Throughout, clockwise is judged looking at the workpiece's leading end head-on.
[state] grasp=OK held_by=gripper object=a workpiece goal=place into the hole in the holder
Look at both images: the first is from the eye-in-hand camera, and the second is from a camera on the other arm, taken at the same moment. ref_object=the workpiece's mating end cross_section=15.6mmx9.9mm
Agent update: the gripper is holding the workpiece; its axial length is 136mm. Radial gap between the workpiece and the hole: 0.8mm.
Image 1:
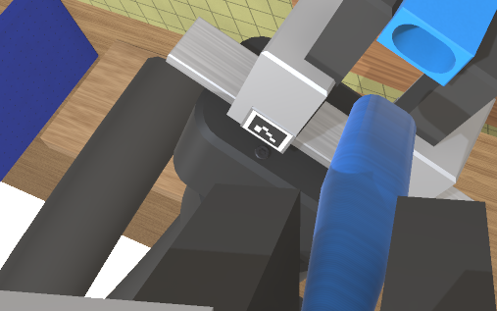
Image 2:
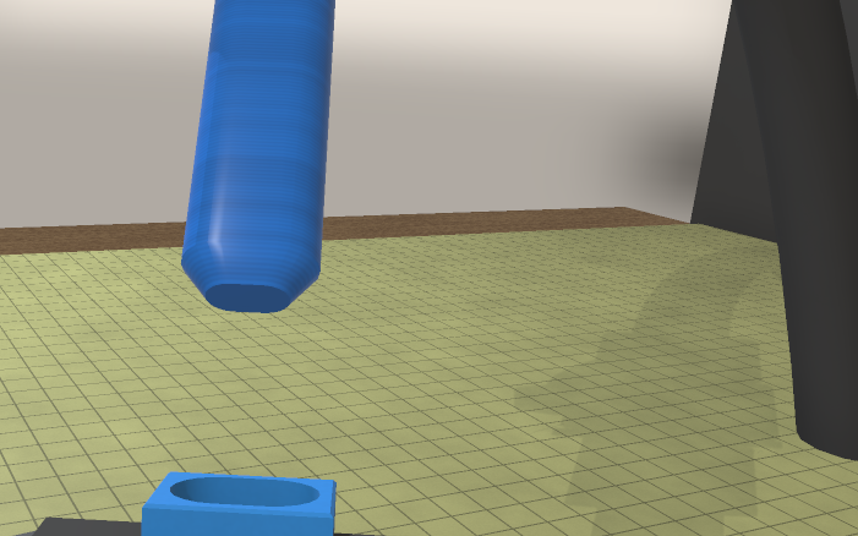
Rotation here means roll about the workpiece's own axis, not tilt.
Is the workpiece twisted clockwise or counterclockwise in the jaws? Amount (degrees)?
counterclockwise, 30.5 degrees

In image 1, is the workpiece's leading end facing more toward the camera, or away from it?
away
